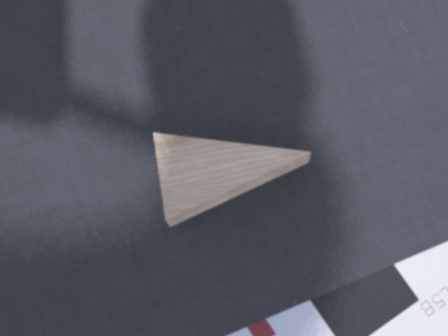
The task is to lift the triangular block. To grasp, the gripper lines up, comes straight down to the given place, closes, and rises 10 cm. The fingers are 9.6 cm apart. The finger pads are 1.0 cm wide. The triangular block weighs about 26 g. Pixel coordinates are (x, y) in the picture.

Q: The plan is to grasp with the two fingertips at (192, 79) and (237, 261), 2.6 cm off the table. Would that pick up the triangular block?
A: No
